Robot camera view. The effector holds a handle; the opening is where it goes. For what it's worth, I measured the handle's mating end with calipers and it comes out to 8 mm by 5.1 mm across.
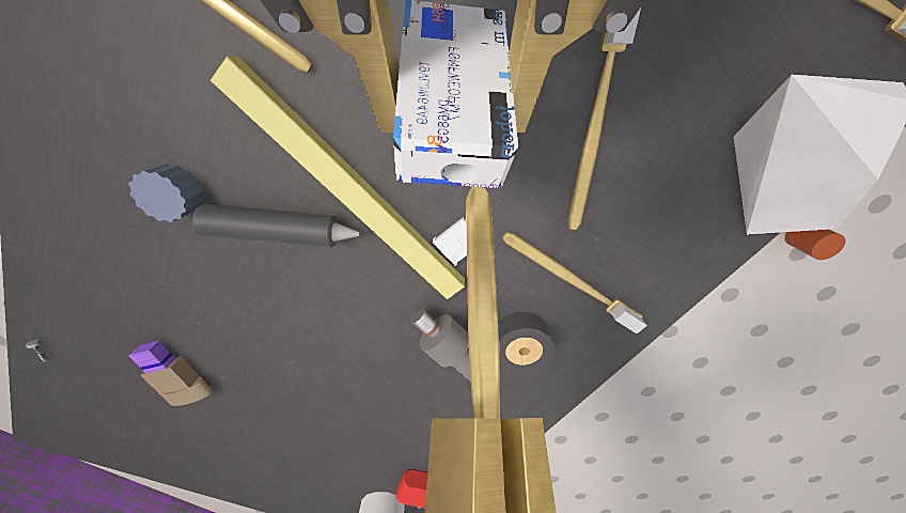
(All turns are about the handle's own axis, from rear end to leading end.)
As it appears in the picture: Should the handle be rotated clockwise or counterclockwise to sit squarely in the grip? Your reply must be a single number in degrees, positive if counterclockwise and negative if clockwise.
-20
